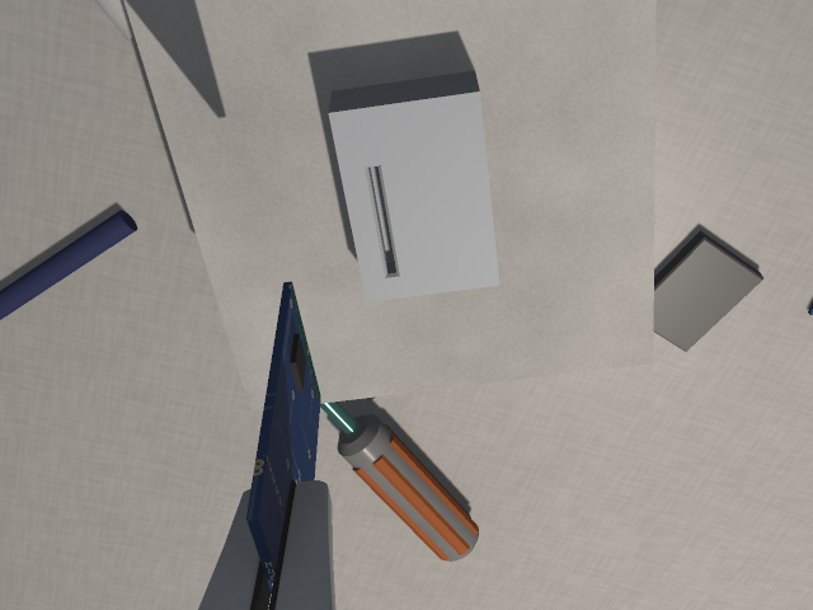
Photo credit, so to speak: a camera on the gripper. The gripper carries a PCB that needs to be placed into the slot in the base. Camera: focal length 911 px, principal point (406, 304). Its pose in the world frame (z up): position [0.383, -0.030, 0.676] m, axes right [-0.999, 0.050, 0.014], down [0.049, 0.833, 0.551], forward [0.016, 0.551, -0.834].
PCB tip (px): (303, 341)
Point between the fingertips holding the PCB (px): (288, 494)
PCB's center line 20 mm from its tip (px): (295, 408)
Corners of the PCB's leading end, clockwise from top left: (283, 282), (292, 280), (321, 395), (313, 396)
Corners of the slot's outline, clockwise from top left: (368, 168), (378, 167), (396, 274), (387, 275)
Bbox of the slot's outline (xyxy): [368, 167, 396, 275]
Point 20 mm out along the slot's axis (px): (382, 268)
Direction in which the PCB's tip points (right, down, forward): [-0.03, -0.55, 0.83]
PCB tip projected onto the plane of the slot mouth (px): (318, 231)
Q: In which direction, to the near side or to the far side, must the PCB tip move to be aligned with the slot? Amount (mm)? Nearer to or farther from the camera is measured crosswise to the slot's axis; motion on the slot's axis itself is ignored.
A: 3.6 mm to the near side
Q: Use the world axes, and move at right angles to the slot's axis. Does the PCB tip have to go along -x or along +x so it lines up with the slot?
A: -x
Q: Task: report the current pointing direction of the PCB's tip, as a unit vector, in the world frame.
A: [0.01, 0.00, -1.00]
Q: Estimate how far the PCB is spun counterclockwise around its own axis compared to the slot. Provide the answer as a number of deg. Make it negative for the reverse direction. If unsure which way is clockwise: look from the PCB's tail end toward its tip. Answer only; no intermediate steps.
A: 0.0
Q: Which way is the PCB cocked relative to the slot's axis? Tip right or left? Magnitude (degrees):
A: 0.9° left
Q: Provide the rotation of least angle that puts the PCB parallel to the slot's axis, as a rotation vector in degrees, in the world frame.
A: [0, 1, 0]
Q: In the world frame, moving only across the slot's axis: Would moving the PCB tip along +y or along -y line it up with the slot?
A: -y
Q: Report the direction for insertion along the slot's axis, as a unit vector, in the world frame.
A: [0.00, 0.00, -1.00]
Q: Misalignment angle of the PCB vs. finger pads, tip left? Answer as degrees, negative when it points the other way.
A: 0.8
